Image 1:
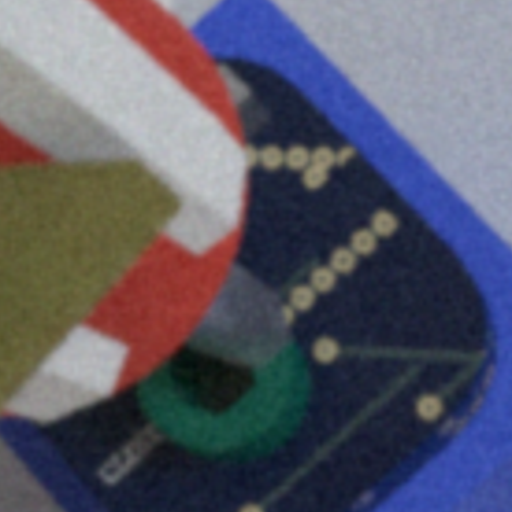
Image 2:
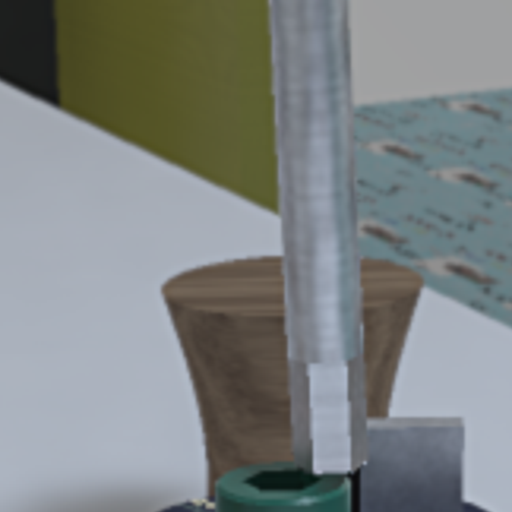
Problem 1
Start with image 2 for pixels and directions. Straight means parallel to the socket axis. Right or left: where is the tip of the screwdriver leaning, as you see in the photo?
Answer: right
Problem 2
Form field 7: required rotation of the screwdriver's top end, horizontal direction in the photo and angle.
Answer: Right, 2°
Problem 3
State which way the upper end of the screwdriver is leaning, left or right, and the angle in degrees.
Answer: Left, 2 degrees
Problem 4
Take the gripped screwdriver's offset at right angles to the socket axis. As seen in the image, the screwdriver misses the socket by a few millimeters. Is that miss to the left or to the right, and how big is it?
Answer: To the right, 4.1 mm
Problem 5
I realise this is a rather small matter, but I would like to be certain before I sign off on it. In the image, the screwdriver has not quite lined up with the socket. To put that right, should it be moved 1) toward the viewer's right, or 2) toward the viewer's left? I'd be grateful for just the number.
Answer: 2
